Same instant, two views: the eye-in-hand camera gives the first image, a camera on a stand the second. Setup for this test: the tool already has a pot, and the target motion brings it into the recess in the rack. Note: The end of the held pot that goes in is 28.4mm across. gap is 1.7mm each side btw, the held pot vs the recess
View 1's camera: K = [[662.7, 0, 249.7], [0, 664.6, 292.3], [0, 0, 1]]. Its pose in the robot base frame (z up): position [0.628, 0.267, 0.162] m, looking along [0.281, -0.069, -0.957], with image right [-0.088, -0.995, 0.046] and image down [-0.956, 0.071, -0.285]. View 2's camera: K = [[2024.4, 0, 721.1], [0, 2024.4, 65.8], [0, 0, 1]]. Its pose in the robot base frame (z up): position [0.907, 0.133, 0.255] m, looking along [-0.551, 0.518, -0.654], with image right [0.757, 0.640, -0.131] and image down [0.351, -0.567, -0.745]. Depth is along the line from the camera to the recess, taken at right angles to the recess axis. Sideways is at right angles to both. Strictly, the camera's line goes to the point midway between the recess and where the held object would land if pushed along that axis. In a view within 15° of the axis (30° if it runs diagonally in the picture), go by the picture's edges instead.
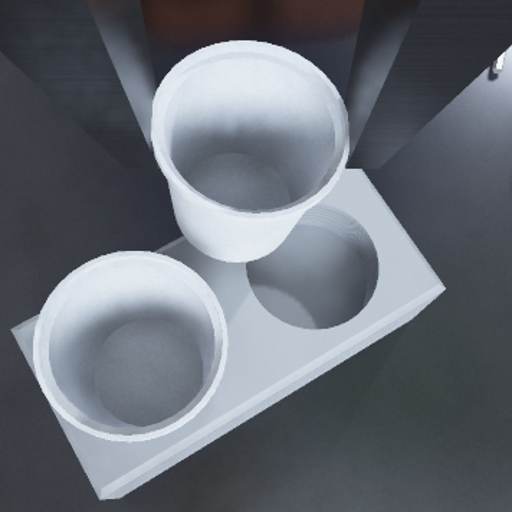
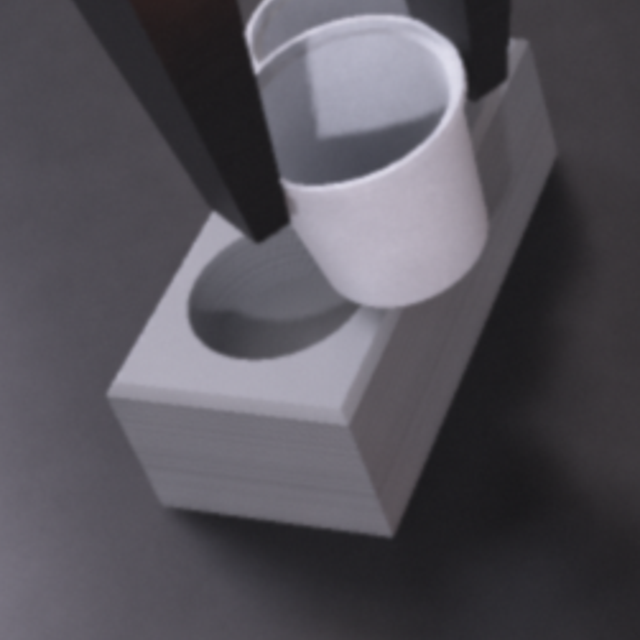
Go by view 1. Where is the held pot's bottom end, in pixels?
[234, 205]
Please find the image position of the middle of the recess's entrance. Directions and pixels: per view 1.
[312, 264]
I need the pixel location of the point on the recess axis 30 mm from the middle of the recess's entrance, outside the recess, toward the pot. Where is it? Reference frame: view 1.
[333, 213]
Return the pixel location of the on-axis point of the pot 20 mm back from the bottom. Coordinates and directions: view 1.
[243, 163]
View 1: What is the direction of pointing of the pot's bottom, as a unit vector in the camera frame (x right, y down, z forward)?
[-0.12, 0.31, 0.94]
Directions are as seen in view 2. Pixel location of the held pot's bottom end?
[405, 239]
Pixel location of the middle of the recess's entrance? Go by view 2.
[280, 287]
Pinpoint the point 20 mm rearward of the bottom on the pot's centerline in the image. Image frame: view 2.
[371, 160]
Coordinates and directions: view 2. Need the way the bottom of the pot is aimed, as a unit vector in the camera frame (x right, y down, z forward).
[0.16, 0.70, 0.70]
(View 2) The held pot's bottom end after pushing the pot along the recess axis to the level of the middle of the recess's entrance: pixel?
[411, 258]
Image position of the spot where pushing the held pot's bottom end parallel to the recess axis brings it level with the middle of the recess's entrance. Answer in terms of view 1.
[234, 213]
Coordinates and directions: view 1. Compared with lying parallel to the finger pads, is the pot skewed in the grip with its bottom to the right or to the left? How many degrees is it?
7° left
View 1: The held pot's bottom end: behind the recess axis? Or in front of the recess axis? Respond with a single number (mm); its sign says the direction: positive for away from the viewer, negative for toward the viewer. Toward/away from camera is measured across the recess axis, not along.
8.5
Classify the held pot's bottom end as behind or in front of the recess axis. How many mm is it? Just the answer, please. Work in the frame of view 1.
8.5 mm behind
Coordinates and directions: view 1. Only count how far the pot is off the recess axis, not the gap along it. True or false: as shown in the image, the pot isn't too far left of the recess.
False
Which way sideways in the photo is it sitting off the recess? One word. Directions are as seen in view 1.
left
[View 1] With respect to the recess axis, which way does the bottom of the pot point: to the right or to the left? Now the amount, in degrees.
4° left
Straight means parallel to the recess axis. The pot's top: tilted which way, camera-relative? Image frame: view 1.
Away from the camera.
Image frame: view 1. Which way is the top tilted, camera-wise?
Away from the camera.
